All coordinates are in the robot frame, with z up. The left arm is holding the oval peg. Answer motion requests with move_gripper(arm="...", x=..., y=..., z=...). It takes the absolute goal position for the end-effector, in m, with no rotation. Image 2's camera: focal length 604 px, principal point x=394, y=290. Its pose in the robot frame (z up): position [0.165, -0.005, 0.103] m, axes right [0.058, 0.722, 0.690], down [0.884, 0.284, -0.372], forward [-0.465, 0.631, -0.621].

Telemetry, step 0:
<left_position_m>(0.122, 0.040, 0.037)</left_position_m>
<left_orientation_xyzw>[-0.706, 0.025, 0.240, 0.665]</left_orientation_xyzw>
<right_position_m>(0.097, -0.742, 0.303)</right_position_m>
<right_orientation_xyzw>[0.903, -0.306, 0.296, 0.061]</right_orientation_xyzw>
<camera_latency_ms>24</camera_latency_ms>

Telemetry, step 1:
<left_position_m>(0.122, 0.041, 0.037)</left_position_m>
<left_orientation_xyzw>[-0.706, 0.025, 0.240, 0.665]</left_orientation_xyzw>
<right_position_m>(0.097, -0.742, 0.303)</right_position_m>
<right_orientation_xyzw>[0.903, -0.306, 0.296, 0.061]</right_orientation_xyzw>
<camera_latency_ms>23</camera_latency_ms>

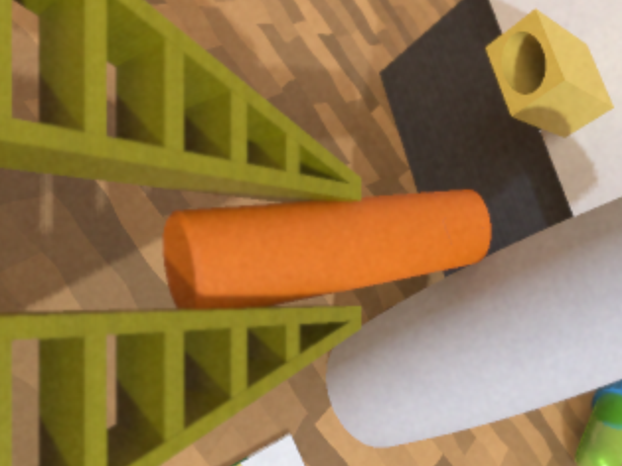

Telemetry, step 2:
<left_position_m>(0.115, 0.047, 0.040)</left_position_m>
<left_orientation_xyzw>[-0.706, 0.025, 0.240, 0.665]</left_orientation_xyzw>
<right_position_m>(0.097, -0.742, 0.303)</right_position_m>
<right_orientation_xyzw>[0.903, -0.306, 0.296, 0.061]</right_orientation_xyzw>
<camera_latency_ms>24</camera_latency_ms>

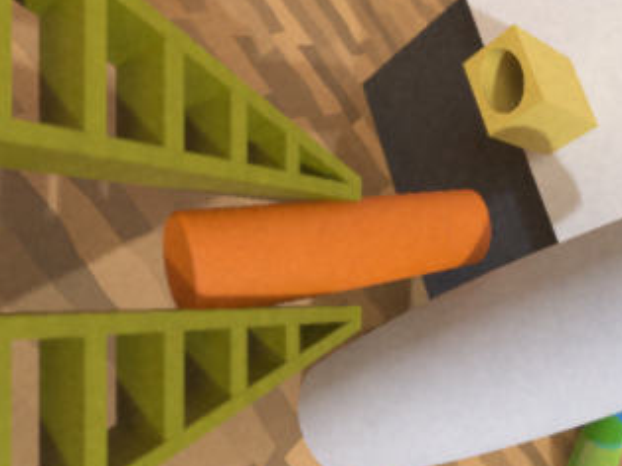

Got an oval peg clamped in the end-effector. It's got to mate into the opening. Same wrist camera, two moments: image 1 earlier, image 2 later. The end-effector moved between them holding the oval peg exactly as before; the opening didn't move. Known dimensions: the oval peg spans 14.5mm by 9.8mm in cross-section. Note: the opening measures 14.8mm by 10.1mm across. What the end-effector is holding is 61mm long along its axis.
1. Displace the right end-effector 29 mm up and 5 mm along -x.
move_gripper(arm="right", x=0.092, y=-0.742, z=0.332)
